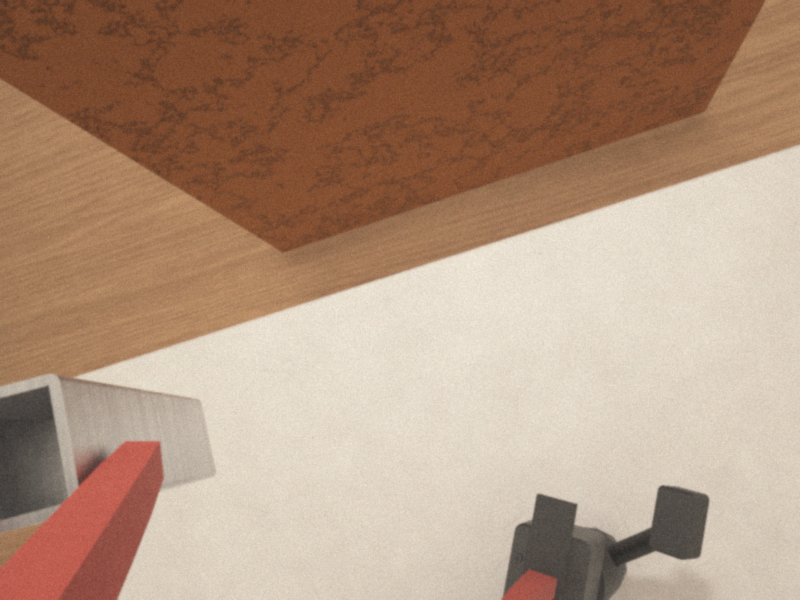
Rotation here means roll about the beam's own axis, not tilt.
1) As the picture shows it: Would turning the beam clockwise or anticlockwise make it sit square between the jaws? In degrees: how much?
15.6° clockwise
